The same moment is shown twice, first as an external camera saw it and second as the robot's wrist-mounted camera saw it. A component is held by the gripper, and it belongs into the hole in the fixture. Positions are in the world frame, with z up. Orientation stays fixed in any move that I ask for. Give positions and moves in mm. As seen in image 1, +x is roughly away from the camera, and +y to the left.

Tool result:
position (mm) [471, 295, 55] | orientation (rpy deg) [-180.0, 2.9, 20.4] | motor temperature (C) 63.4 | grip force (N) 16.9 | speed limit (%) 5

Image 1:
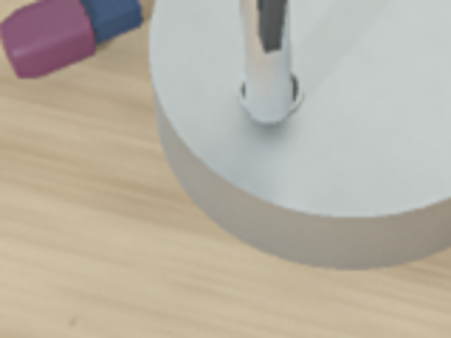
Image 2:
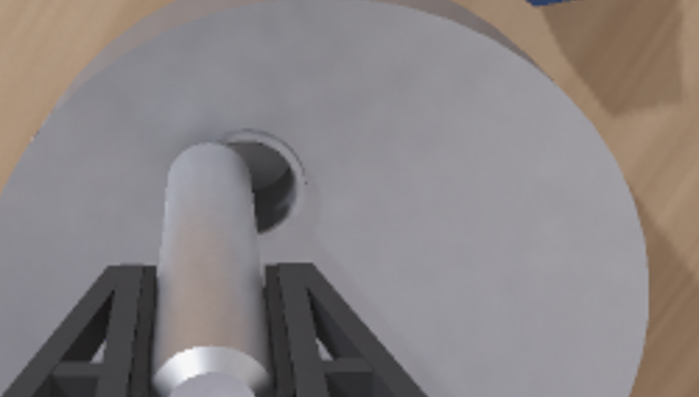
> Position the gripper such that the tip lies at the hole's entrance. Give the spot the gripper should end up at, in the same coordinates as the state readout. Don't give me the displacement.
[477, 295, 55]
